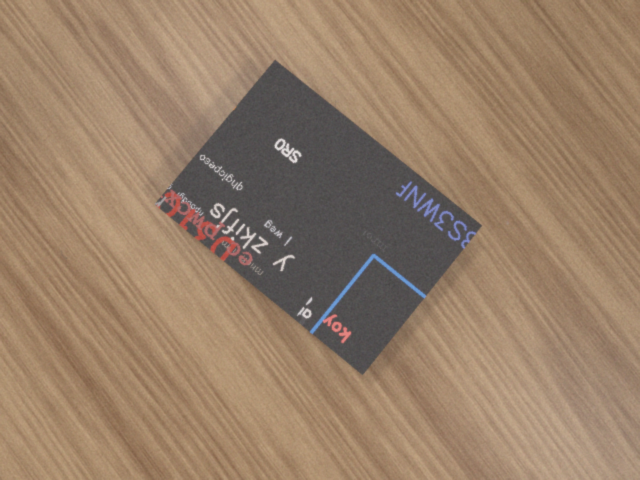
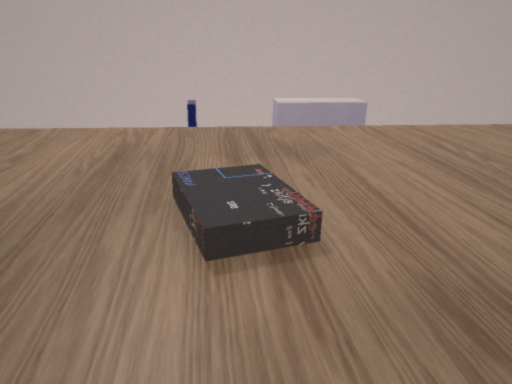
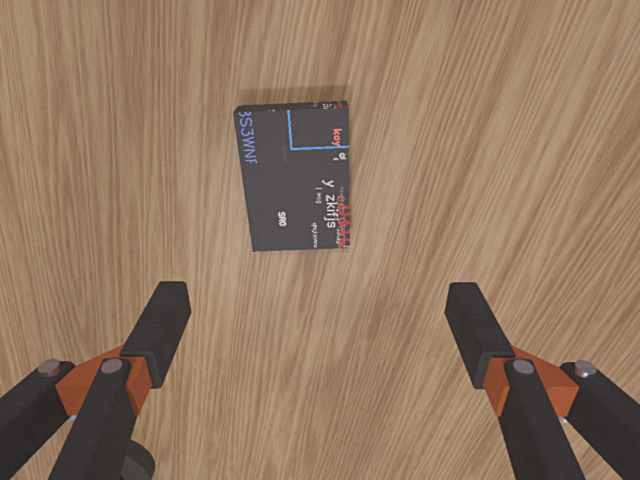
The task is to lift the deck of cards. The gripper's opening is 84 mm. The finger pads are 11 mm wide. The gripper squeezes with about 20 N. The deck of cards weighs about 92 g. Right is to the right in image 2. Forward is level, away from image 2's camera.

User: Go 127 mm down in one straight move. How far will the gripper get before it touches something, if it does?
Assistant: All the way
